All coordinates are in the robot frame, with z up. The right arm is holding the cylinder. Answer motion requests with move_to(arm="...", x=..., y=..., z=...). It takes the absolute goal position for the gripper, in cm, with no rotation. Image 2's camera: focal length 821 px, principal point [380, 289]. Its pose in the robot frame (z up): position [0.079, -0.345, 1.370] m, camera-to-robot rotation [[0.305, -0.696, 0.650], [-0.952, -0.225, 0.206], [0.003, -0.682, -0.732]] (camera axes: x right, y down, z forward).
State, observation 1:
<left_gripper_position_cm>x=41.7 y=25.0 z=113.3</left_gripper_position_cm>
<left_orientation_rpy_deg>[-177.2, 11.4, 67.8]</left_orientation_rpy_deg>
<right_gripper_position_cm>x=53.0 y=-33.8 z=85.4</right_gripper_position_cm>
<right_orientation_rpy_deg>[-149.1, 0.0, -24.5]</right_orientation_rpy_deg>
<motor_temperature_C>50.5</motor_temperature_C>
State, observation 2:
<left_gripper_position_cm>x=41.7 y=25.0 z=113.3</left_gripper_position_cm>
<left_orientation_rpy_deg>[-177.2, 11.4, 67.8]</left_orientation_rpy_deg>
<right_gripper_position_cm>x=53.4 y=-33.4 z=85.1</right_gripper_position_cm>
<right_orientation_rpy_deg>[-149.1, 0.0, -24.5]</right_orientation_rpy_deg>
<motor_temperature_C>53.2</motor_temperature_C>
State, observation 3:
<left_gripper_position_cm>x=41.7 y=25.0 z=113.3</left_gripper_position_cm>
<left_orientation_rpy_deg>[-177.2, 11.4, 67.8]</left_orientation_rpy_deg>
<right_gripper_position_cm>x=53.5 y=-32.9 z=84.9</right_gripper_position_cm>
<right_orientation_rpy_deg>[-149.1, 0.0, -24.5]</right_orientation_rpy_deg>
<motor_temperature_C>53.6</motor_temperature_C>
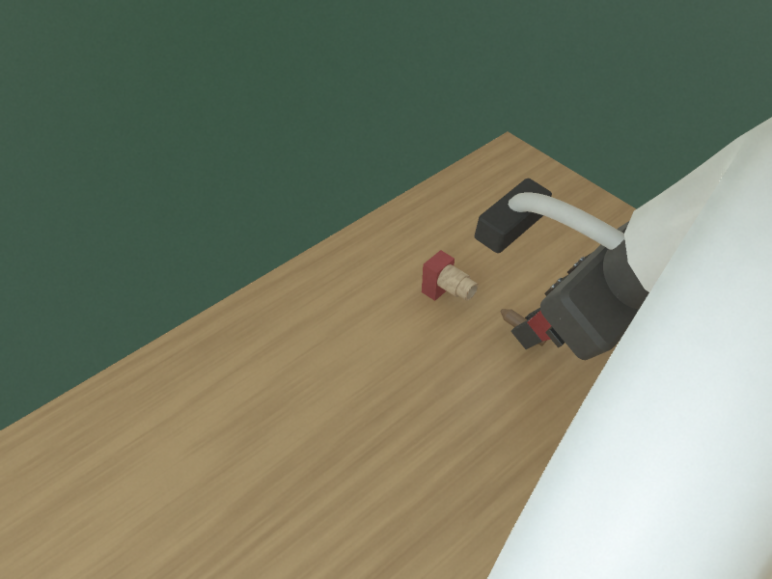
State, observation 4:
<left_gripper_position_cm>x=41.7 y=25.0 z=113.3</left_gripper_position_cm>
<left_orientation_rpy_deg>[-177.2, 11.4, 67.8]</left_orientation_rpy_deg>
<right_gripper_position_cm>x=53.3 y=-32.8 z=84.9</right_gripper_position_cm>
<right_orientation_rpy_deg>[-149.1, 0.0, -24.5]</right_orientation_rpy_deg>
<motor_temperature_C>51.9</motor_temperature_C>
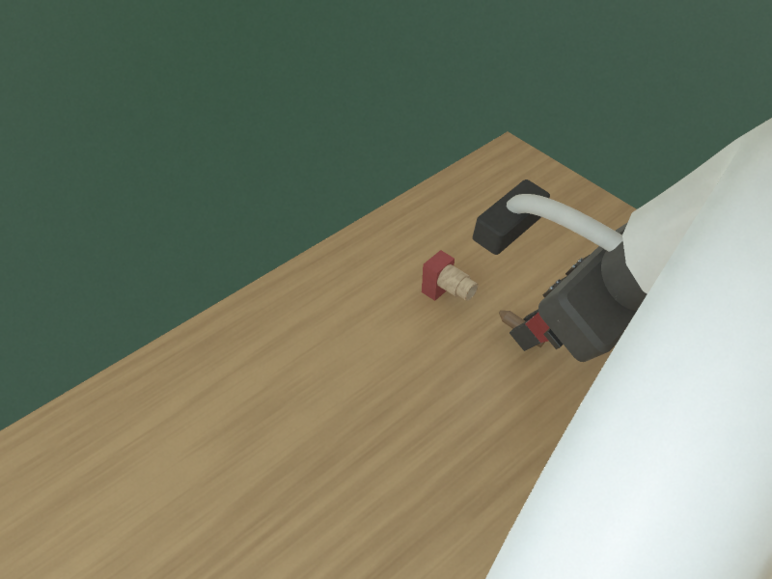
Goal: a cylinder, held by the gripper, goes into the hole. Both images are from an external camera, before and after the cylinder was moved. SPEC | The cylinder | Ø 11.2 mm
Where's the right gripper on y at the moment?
-32.8
